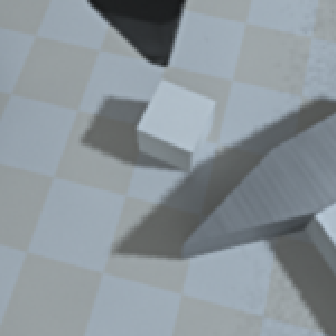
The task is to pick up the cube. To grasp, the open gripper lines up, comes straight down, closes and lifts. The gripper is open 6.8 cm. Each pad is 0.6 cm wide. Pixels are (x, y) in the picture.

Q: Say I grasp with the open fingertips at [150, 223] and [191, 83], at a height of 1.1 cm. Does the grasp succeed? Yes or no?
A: Yes
